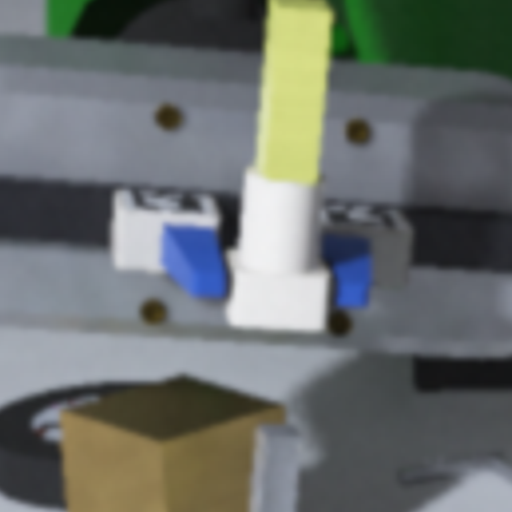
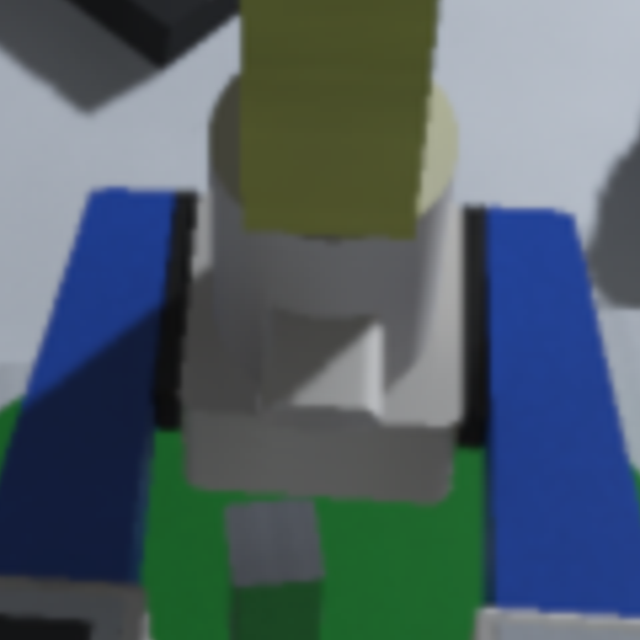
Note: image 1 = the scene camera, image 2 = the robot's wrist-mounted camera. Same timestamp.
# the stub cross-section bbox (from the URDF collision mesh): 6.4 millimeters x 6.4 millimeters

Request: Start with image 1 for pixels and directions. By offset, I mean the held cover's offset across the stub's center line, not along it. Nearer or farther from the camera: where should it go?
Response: farther
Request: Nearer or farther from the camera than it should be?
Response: nearer
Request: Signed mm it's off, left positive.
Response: 2.7 mm
